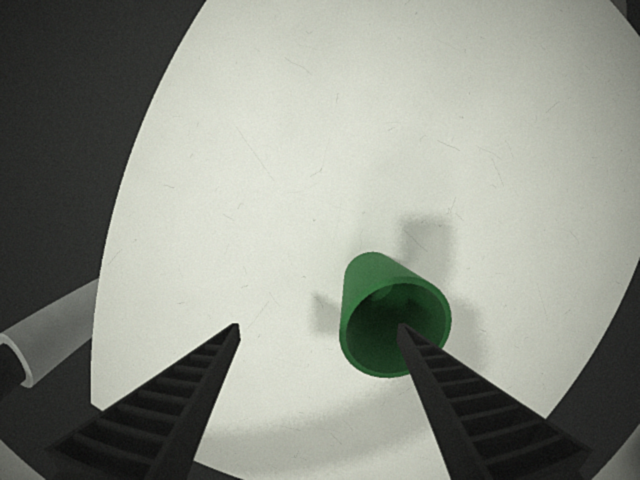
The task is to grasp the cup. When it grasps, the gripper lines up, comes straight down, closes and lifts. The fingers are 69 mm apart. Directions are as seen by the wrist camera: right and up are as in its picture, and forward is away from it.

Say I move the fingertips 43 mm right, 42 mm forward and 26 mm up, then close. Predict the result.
It slips out as the fingers close.
